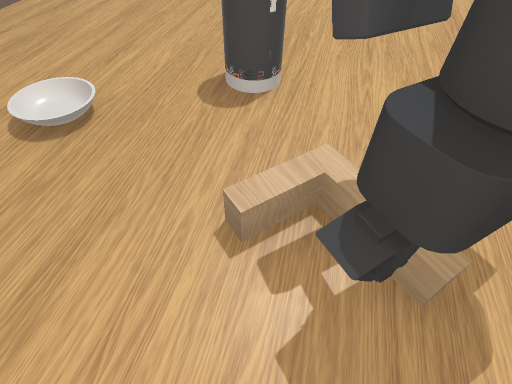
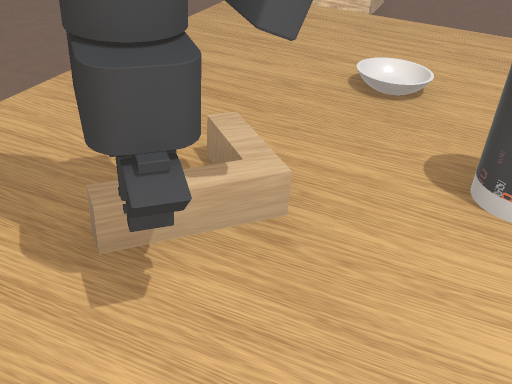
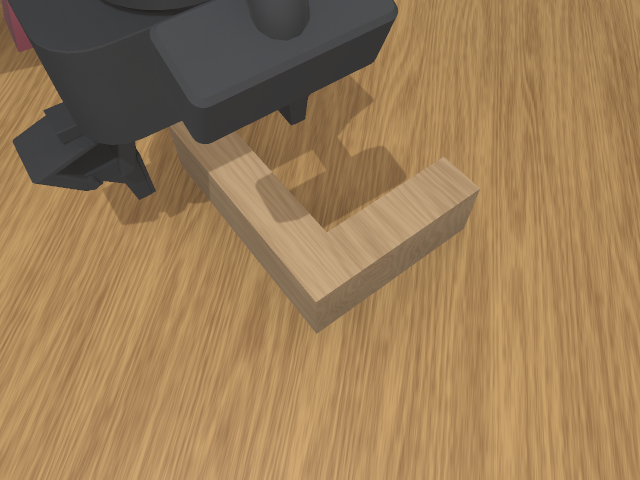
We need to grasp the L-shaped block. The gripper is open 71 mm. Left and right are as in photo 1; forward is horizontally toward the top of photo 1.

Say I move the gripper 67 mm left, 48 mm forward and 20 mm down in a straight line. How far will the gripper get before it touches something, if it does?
About 61 mm
